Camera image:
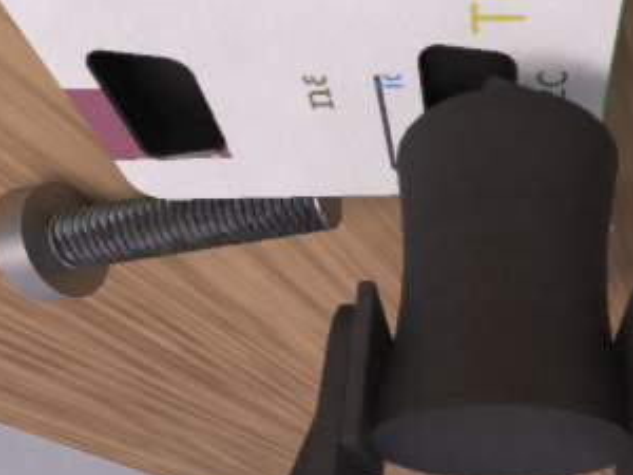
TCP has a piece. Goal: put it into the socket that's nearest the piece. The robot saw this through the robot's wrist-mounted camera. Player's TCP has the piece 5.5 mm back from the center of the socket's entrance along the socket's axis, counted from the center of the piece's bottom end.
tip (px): x=507, y=125
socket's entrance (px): x=469, y=104
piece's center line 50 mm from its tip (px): x=501, y=397
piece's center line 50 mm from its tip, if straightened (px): x=520, y=393
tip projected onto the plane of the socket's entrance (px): x=506, y=102

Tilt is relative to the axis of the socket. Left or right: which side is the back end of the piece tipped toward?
Left

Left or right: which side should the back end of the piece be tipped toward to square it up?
Right

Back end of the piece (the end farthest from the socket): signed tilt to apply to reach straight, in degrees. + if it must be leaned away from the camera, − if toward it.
-2°

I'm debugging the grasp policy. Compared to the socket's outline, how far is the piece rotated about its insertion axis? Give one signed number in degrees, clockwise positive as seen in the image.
12°

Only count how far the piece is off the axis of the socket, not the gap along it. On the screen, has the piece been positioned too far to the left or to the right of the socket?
It has been positioned too far to the right.
